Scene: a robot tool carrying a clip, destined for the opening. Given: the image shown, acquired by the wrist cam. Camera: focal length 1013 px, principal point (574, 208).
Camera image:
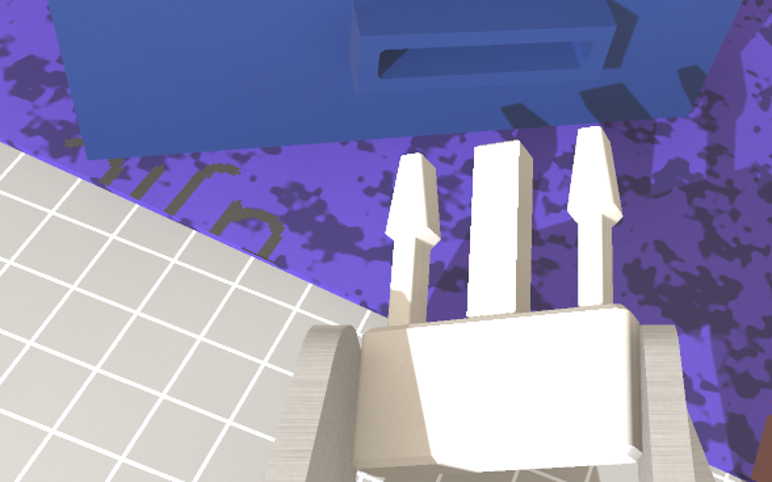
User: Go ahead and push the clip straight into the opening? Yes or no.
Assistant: No. Swing the clip's tail end 17° right and 7° toward the camera, pivoting on its leading end. Roll it 32° clockwise, as seen from its tail end. Shift the clip 0.19 cm right and 0.34 cm away from the camera. Then push it straight in.

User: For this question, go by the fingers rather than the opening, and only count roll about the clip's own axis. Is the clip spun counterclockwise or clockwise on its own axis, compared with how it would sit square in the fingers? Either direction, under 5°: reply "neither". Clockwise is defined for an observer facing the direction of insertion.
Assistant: Counterclockwise

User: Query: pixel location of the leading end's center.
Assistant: (504, 150)

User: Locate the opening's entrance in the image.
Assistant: (488, 59)

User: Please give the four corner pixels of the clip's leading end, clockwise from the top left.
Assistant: (399, 155), (600, 125), (611, 144), (416, 172)

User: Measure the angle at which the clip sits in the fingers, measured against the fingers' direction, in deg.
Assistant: 21°

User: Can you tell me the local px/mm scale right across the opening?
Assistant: 5.8

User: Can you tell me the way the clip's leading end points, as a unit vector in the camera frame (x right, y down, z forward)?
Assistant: [0.00, -0.91, 0.41]

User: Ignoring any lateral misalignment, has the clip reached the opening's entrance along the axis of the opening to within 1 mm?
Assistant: No

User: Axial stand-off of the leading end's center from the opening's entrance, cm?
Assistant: 2.19 cm

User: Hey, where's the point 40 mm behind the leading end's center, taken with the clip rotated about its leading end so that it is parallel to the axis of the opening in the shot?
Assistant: (572, 376)

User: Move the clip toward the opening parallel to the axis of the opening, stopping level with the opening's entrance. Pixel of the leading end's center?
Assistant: (473, 49)
